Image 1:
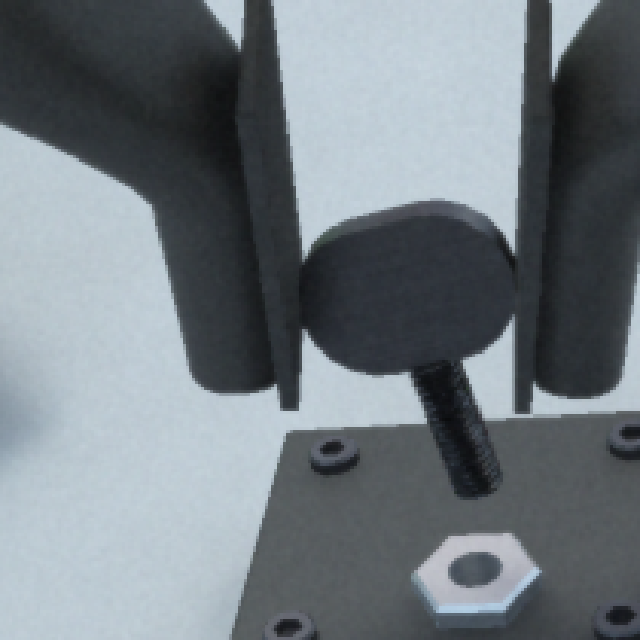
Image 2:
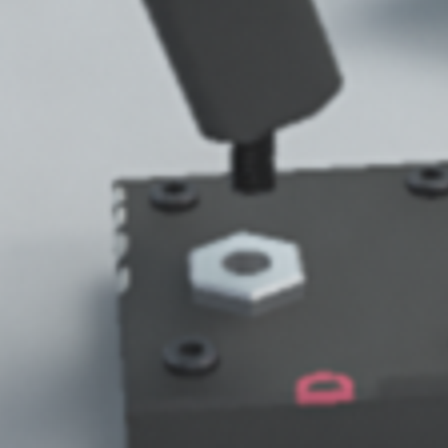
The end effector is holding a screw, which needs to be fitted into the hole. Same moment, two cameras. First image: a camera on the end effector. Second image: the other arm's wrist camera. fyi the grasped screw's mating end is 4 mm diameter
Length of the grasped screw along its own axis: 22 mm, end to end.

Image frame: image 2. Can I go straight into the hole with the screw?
Not yet. Swing the screw's tail end 10° toward the camera, pivoting on its leading end. Shift the screw 0.06 cm left and 0.13 cm away from the camera. Then slide it straight in.
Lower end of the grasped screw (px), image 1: [478, 485]
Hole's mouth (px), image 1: [475, 569]
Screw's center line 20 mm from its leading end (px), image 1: [389, 242]
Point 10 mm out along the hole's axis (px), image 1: [456, 465]
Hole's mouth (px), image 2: [246, 262]
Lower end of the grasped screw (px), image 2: [252, 188]
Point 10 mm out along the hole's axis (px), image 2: [244, 156]
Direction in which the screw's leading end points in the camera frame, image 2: [-0.01, 0.95, 0.31]
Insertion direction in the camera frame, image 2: [0.02, 0.88, 0.47]
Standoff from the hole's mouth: 0.77 cm
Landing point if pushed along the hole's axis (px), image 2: [254, 270]
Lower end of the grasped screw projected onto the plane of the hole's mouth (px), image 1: [491, 564]
